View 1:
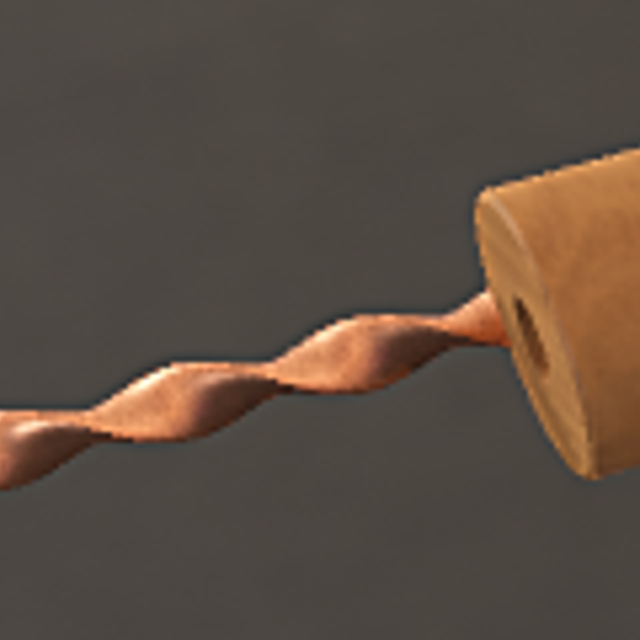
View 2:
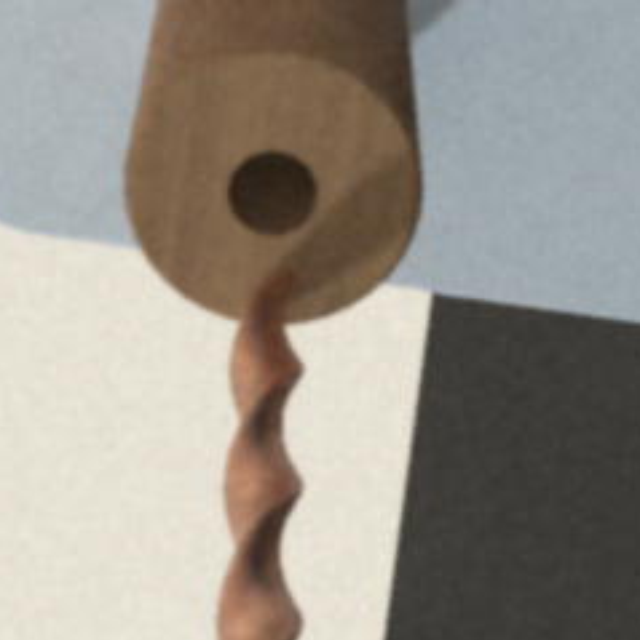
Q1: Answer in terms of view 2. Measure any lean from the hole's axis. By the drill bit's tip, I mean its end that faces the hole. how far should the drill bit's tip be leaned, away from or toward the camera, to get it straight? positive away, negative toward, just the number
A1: +6.3°
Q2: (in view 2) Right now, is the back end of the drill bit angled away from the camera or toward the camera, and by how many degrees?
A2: Away from the camera, 6.3 degrees
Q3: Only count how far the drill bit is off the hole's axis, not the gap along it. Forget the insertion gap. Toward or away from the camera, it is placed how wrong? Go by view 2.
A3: Too far away from the camera
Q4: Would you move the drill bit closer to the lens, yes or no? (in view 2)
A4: Yes
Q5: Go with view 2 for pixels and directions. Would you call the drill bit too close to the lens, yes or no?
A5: No
